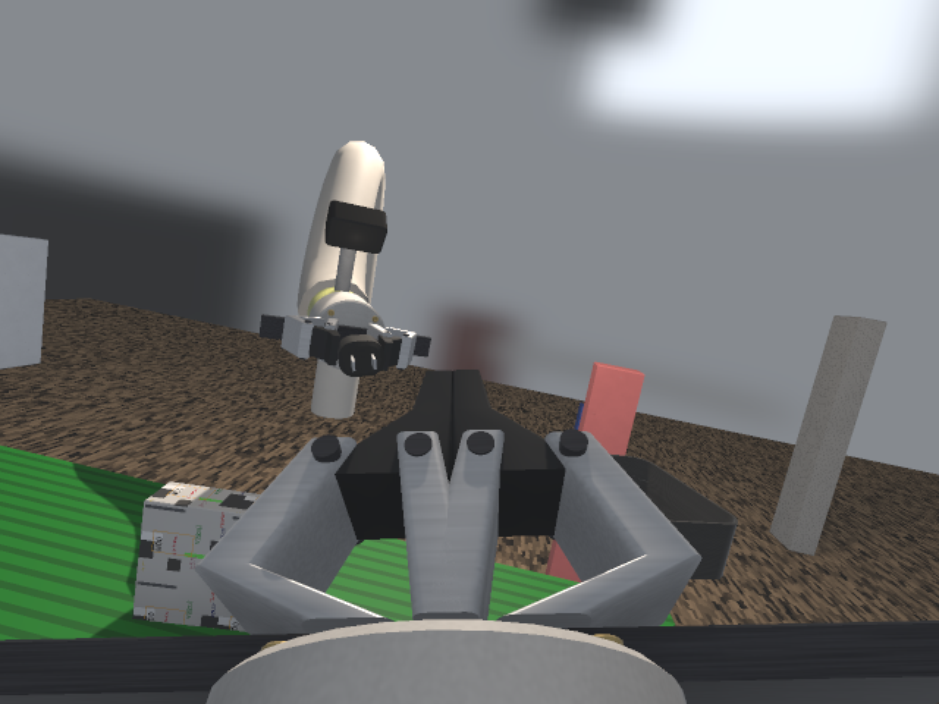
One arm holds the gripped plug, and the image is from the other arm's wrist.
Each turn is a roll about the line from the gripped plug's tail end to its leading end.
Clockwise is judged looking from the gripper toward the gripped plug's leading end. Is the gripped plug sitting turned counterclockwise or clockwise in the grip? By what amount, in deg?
12 degrees clockwise
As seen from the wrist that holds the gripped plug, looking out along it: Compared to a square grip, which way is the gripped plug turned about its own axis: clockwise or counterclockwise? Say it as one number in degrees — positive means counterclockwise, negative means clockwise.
-12
